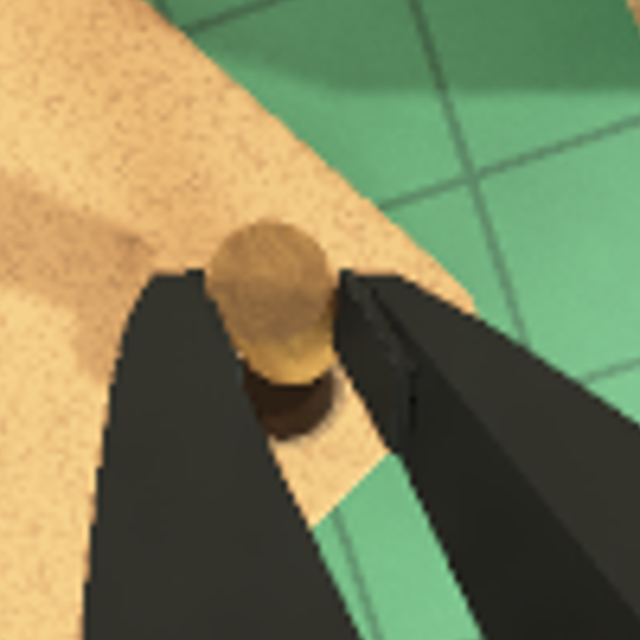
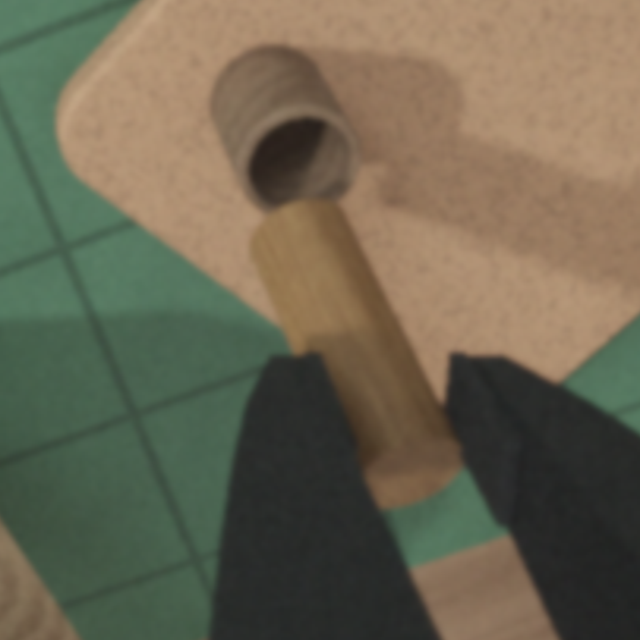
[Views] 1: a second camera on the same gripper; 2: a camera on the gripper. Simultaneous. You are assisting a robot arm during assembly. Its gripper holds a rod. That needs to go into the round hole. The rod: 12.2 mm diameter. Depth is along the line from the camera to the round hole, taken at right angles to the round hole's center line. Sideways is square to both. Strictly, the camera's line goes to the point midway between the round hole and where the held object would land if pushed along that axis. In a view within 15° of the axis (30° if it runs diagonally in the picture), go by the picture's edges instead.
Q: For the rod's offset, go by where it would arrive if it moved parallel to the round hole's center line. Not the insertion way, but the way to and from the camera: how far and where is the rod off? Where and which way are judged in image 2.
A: 7 mm too far from the camera
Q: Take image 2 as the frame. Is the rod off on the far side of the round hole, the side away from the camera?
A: Yes
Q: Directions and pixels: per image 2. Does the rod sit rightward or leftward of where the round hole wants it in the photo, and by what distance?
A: Leftward, 4 mm
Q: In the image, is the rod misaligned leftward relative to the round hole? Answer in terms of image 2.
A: Yes
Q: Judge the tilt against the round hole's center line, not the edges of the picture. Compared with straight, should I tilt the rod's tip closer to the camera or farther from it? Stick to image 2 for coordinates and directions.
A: Farther from the camera.
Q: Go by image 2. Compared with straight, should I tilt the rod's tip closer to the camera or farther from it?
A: Farther from the camera.
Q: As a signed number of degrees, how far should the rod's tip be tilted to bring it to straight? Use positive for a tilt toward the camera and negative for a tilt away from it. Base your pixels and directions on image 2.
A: -20°
